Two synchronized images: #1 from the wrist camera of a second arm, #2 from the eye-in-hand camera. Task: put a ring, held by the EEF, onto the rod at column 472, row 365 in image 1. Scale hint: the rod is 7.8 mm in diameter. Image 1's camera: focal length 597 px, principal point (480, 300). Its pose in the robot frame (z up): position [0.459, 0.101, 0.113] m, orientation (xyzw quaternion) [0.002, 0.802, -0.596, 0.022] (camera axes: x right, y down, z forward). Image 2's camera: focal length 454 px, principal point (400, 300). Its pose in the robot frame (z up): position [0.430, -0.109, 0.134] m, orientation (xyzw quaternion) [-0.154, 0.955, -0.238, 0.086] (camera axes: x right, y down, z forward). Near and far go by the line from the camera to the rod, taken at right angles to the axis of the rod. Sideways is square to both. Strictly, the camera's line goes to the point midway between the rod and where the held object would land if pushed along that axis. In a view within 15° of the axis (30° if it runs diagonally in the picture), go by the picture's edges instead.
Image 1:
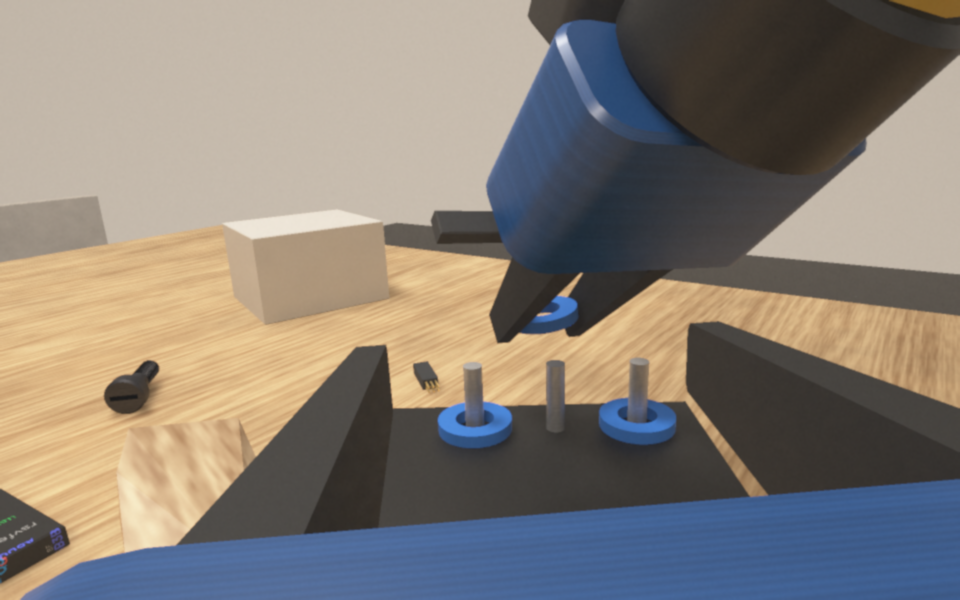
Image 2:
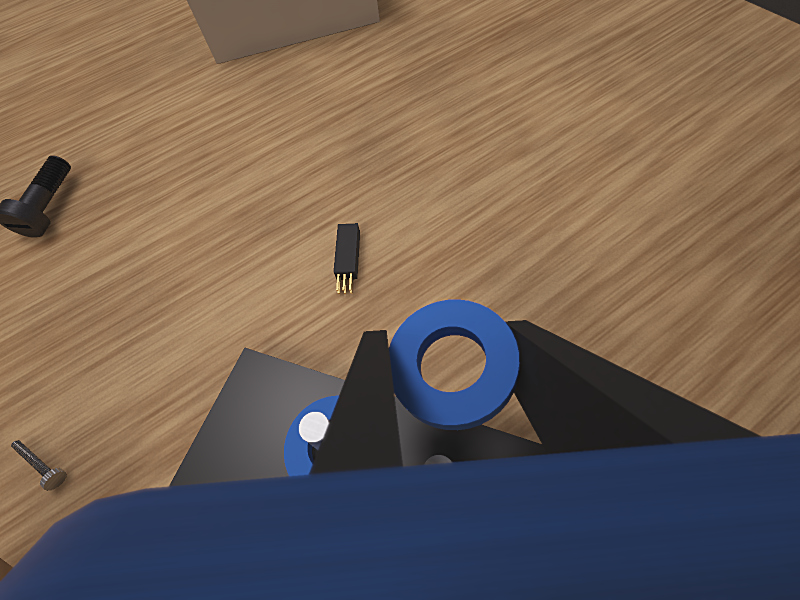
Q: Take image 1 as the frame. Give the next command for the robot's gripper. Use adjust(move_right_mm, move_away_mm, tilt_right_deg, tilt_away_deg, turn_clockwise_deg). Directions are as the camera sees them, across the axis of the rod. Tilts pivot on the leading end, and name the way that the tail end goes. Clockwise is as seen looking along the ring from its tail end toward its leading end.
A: adjust(-30.2, -23.3, 7, 3, 0)
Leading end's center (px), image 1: (543, 320)
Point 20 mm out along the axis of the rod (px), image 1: (470, 319)
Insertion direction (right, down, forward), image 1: [0.04, 0.96, 0.29]
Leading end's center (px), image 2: (453, 366)
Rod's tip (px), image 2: (313, 426)
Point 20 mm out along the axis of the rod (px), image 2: (290, 405)
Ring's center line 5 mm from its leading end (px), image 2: (451, 358)
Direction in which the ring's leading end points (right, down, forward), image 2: [0.23, 0.46, 0.86]
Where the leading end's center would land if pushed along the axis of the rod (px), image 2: (453, 380)
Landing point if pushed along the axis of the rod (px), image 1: (543, 343)
